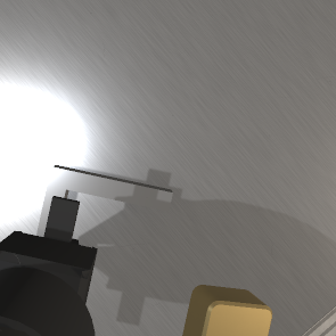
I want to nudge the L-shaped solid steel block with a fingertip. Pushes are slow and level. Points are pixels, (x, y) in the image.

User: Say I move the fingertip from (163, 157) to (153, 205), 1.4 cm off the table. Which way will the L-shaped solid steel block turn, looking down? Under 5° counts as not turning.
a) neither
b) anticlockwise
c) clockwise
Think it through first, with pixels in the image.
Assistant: In the image, it goes mostly down.
The center of mass is at (88, 199).
The push's line passes right of the center of mass.
Pushing down, right of the center of mass, turns it clockwise.
Answer: c
